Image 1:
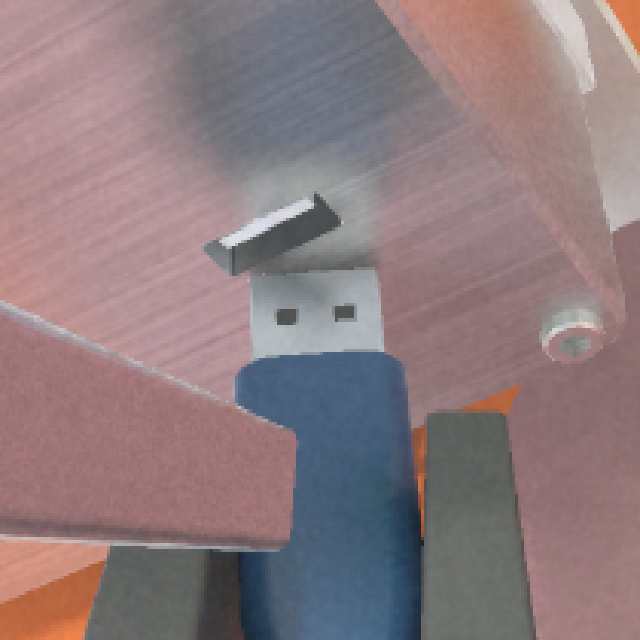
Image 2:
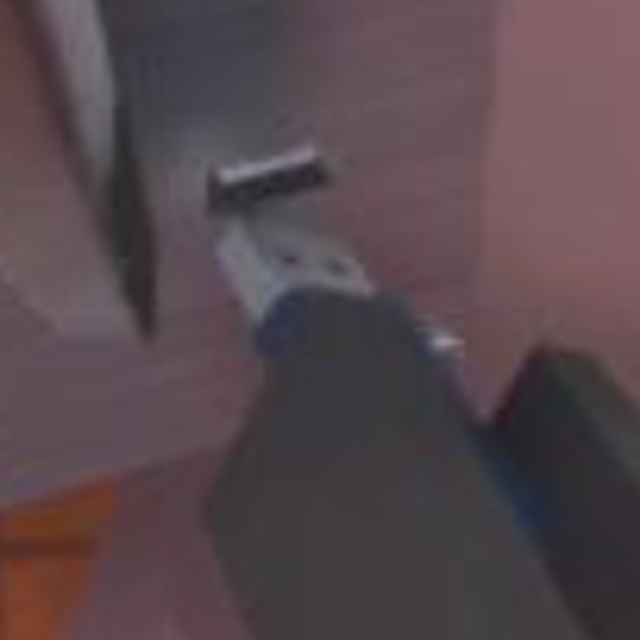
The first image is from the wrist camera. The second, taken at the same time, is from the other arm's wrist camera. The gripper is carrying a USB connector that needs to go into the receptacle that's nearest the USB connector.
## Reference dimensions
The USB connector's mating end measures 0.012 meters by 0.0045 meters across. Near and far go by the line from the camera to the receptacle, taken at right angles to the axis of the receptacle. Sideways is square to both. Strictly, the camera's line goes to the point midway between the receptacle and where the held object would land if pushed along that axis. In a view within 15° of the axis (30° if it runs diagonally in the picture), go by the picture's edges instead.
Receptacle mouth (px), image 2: (272, 178)
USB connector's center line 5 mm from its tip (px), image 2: (298, 278)
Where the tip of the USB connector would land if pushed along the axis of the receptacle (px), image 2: (272, 236)
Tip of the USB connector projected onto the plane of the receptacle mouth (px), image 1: (314, 277)
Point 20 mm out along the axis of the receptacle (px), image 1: (279, 402)
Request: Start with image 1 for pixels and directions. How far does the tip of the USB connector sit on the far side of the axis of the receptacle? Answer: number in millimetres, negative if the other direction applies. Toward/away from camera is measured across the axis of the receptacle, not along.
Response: 5.8
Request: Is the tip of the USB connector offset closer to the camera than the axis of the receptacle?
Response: No
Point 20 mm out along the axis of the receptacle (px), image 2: (361, 320)
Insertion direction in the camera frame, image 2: [-0.42, -0.67, 0.61]
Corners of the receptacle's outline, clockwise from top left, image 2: (206, 173), (336, 140), (335, 184), (206, 216)
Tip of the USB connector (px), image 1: (314, 286)
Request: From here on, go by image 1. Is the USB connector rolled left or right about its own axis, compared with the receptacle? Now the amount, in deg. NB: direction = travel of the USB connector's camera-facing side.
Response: Right, 29°
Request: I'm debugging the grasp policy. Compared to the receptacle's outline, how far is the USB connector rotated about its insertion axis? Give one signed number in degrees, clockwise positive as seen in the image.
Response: 29°
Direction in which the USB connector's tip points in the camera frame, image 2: [-0.42, -0.67, 0.61]
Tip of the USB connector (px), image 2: (277, 244)
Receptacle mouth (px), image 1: (272, 235)
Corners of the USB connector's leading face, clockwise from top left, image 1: (248, 274), (377, 265), (379, 298), (253, 306)
